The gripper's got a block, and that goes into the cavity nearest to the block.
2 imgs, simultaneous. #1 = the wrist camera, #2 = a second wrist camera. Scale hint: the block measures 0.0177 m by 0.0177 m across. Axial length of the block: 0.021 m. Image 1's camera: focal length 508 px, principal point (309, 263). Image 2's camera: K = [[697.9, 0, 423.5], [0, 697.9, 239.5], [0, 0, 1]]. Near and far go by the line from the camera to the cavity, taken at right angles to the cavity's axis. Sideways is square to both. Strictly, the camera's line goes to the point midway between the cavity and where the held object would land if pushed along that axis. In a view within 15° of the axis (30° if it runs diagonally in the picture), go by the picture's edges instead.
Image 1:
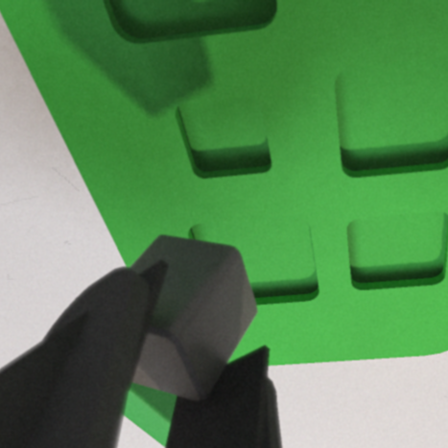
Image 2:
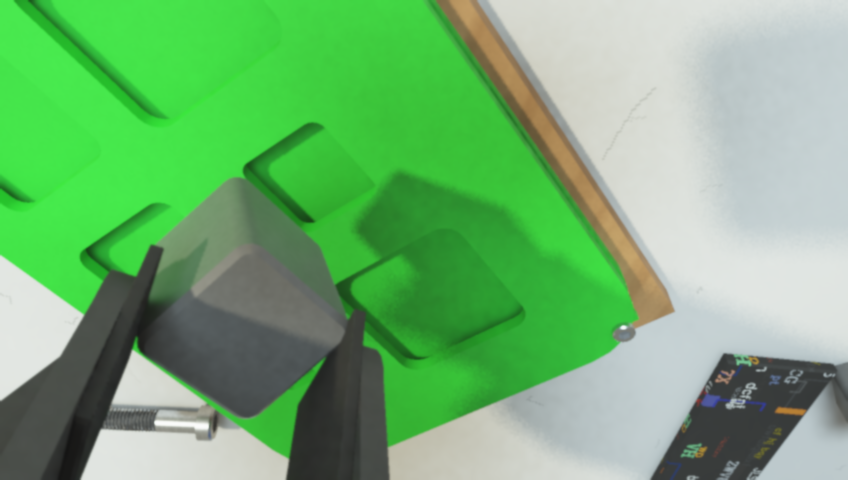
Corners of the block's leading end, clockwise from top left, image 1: (161, 234), (238, 246), (257, 310), (187, 296)
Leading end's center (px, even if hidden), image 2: (236, 254)
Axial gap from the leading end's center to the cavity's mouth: 31 mm
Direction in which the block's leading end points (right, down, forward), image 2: [-0.29, -0.44, 0.85]
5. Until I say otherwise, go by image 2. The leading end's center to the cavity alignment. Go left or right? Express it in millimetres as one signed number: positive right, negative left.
8
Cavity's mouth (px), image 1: (225, 140)
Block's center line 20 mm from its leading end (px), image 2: (248, 335)
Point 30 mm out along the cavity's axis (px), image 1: (203, 227)
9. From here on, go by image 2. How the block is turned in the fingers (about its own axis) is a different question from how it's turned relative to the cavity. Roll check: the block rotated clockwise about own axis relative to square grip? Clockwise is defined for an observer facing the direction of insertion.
Yes
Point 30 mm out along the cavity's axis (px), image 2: (281, 295)
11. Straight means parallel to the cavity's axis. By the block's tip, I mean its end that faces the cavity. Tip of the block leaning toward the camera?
No
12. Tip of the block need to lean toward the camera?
Yes
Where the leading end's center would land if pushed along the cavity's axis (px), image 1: (230, 179)
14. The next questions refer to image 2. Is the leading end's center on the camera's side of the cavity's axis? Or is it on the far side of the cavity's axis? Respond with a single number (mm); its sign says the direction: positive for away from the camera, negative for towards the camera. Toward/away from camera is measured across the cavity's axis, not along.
-7
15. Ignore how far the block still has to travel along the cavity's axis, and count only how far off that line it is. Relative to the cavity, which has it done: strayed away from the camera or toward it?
toward
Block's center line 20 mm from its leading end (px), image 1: (149, 356)
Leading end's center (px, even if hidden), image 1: (210, 273)
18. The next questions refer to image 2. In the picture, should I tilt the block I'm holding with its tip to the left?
No
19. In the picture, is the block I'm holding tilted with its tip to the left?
Yes
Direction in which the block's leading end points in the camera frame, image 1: [0.36, -0.65, 0.66]
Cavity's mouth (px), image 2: (309, 180)
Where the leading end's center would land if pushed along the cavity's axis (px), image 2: (276, 137)
